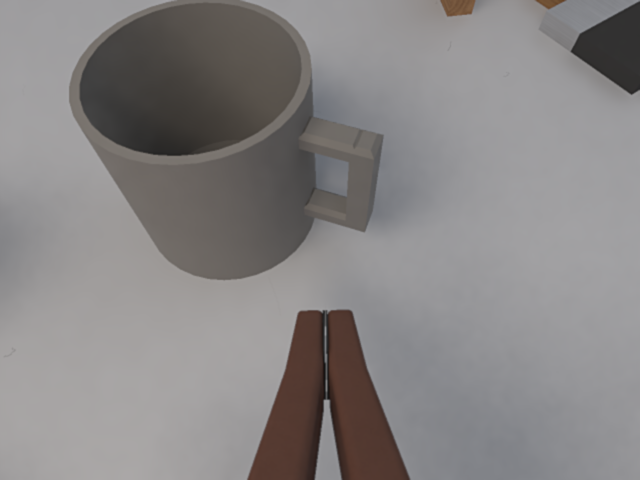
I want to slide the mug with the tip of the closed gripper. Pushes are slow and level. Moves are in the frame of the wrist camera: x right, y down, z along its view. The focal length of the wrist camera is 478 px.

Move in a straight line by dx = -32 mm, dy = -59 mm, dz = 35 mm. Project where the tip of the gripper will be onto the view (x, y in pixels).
(238, 157)

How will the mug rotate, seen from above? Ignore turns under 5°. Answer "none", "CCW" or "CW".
none

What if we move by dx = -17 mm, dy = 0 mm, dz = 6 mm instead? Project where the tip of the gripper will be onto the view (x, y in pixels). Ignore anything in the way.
(270, 329)

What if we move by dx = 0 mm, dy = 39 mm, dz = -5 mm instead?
(325, 469)
